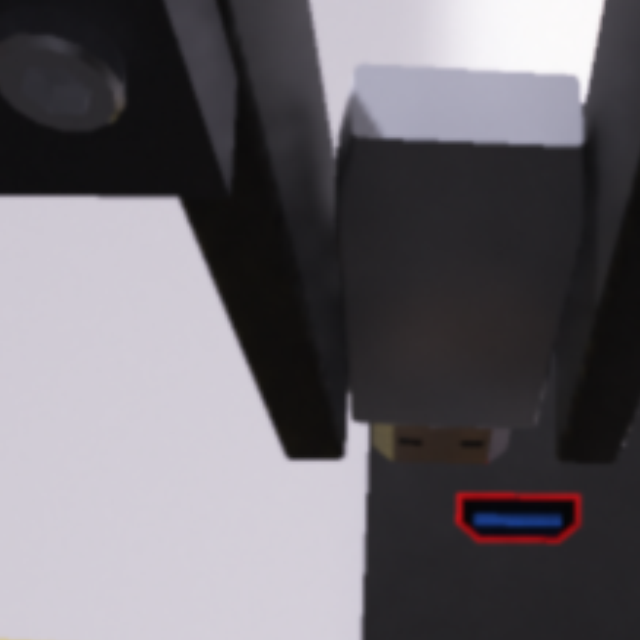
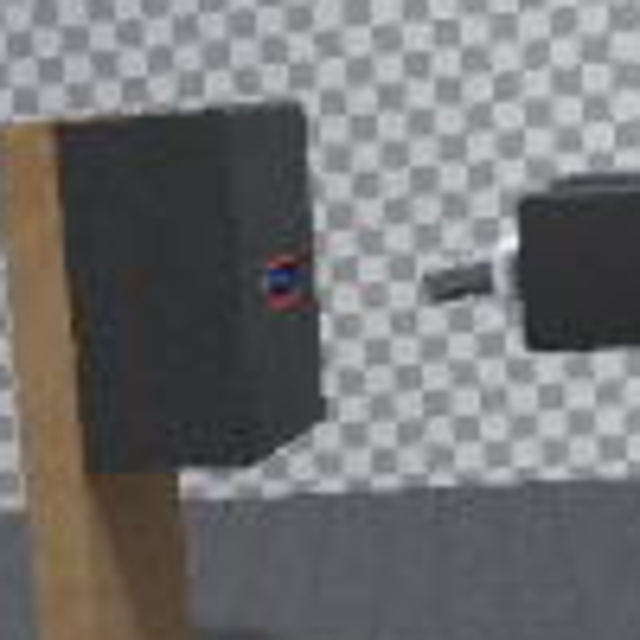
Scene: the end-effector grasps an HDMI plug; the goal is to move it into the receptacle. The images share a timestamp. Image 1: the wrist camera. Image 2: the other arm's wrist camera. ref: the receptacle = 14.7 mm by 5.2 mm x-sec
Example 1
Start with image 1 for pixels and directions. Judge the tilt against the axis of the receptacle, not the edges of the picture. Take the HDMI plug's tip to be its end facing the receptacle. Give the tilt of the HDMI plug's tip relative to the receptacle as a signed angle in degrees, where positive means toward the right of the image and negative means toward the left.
-2°

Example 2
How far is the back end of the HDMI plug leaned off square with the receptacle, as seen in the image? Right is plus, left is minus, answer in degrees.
2°

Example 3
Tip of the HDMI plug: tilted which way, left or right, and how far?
2° to the left

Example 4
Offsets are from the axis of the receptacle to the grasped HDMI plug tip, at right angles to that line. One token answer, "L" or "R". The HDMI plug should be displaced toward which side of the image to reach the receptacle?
R

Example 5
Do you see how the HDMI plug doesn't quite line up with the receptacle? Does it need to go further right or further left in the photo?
It needs to go further right.

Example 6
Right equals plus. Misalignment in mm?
-9.9 mm

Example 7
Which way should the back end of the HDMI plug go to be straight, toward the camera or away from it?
Toward the camera, by 8°.

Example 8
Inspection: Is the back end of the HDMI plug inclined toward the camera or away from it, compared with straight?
The back end is inclined 8° away from the camera.

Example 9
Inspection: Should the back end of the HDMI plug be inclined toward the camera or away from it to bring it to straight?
The back end should be inclined 8° toward the camera.

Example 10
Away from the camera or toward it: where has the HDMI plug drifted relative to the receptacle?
Toward it

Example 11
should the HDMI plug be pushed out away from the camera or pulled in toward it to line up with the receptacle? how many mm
pushed out away from the camera, 1.1 mm

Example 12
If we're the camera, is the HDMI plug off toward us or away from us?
toward us
